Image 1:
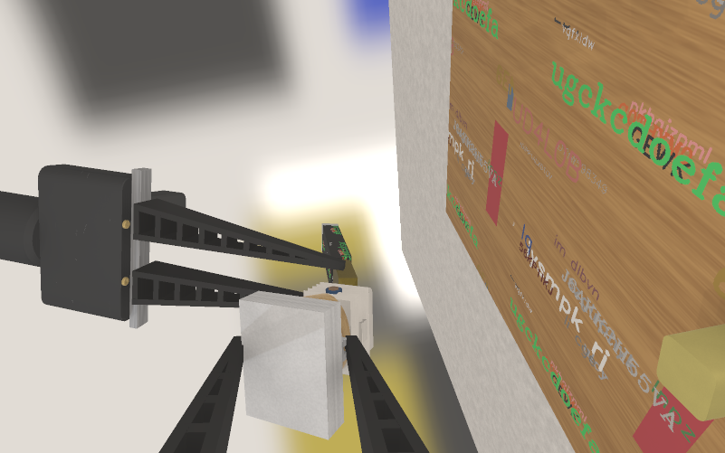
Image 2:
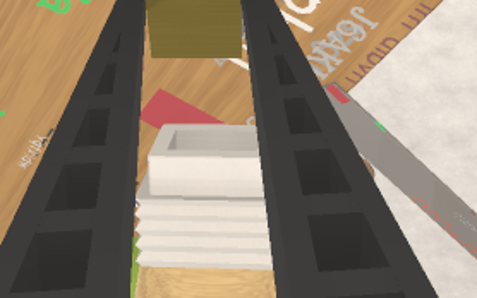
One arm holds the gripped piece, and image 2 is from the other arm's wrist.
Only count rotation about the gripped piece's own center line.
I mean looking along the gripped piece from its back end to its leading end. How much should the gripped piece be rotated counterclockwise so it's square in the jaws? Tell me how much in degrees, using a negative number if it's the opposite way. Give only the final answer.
-4
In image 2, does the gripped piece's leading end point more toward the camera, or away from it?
Toward
